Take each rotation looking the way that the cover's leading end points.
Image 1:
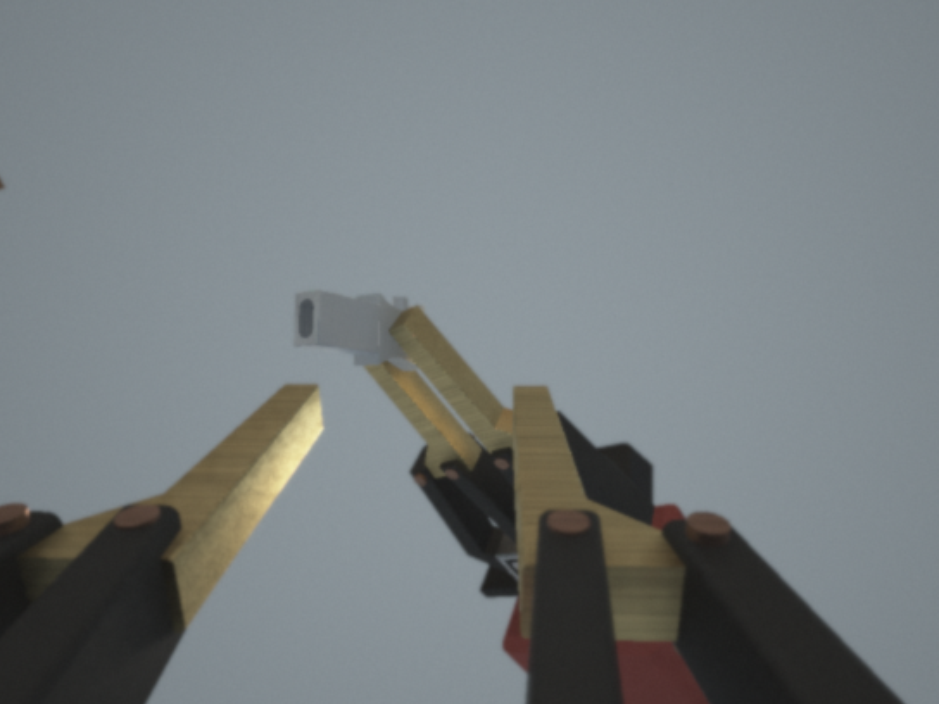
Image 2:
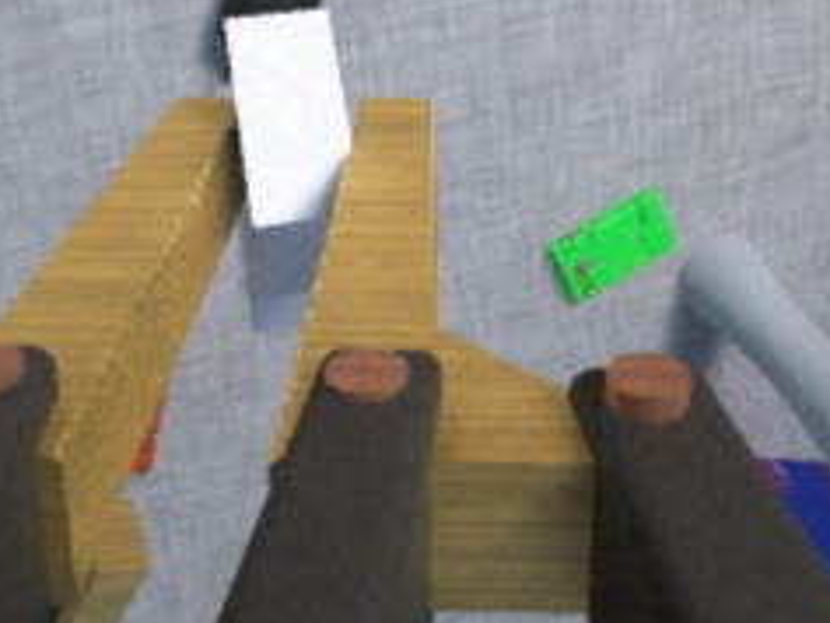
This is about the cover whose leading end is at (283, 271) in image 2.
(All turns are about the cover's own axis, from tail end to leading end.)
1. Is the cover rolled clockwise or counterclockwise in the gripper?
counterclockwise
